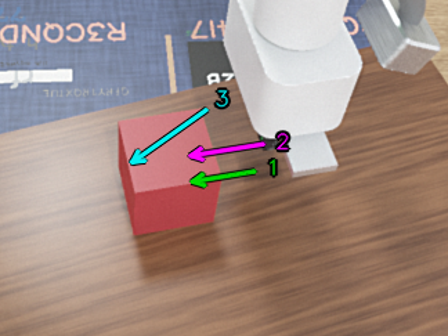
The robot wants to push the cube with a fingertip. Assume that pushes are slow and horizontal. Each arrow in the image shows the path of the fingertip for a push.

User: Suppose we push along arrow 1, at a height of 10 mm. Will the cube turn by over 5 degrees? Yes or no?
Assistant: No
